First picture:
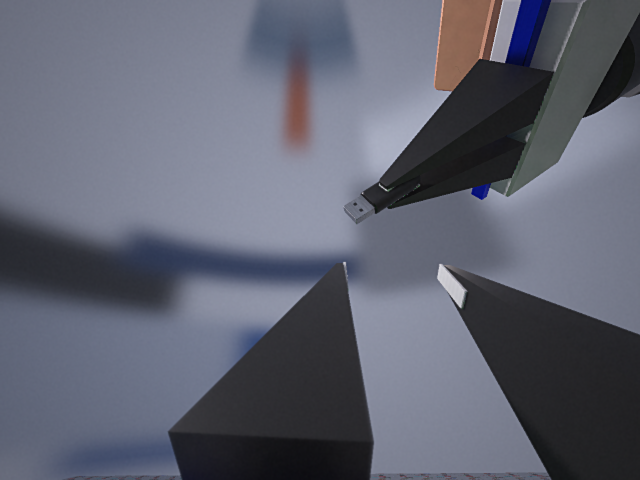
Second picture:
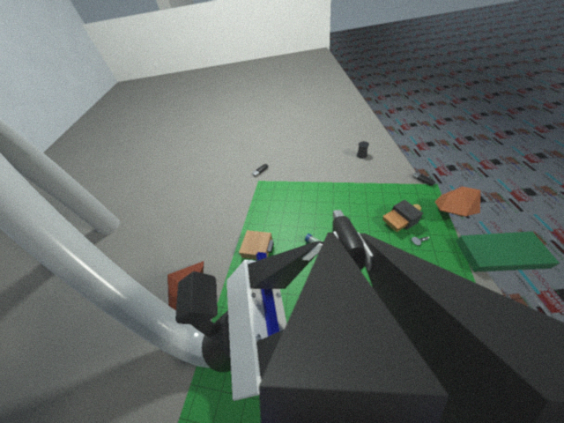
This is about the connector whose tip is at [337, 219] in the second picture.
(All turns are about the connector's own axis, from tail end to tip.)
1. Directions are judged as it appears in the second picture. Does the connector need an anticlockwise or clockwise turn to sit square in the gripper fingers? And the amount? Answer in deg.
clockwise, 6°
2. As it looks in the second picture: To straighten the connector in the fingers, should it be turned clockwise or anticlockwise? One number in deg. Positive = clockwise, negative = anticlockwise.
6
